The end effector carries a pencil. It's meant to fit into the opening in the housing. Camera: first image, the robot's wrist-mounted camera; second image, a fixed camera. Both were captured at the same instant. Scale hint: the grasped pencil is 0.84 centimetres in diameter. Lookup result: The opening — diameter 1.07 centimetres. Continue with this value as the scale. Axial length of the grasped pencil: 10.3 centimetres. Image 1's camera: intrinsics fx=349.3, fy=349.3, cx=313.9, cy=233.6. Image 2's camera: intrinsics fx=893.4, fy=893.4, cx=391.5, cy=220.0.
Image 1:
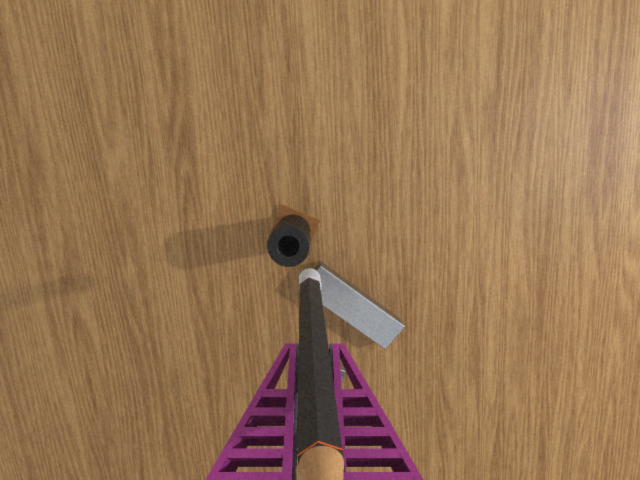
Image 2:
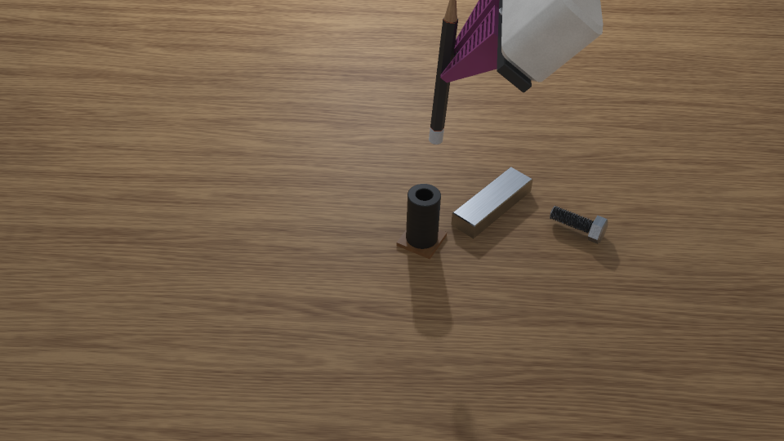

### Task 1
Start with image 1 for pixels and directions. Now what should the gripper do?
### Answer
Tilt the pencil's back end 2° left and 3° up in the image, pivoting on its leading end. Shift the pencil 10.8 mm left and 4.5 mm up in the image. Then guide it straight in.
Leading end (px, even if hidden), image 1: [309, 277]
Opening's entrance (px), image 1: [288, 246]
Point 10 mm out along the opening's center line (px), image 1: [286, 251]
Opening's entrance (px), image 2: [424, 194]
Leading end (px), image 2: [435, 141]
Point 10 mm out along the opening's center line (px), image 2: [425, 182]
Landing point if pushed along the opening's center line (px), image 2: [432, 183]
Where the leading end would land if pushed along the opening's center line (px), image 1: [310, 255]

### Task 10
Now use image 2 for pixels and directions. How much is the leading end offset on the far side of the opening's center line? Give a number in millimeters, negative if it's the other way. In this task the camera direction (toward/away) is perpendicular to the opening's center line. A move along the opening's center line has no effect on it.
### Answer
10.6

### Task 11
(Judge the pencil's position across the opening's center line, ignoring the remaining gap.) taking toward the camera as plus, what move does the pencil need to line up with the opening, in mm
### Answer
+10.6 mm
